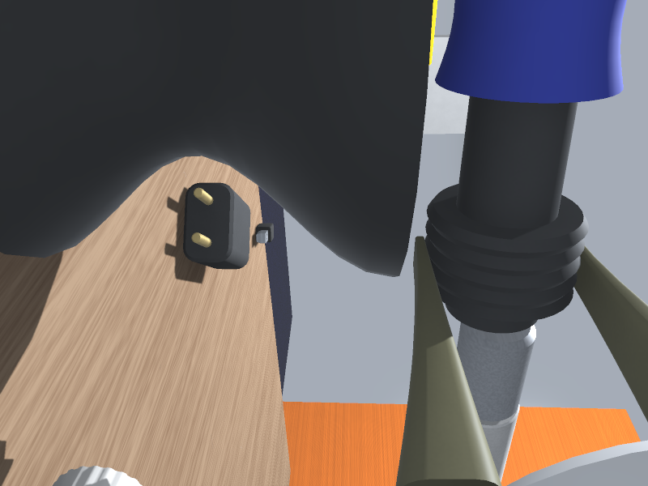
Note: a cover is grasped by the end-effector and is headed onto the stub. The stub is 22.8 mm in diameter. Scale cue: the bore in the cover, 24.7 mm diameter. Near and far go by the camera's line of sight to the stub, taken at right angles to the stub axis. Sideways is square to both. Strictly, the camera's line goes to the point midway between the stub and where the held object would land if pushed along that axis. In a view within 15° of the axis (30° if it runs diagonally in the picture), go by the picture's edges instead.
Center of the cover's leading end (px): (491, 305)
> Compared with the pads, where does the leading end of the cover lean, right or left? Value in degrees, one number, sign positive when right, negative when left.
0
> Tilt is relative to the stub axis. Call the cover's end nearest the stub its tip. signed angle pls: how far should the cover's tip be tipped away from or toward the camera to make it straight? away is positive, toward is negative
+4°
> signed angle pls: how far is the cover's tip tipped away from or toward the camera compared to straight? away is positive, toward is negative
-4°
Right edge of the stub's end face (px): (530, 328)
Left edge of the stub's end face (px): (468, 314)
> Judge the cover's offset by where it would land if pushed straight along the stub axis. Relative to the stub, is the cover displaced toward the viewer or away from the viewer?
Toward the viewer
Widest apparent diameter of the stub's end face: 64 px
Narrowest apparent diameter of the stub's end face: 38 px
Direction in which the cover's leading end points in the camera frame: [0.02, 0.88, 0.47]
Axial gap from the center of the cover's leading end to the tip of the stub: 7 mm
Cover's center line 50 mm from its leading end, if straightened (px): (519, 152)
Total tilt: 4 deg
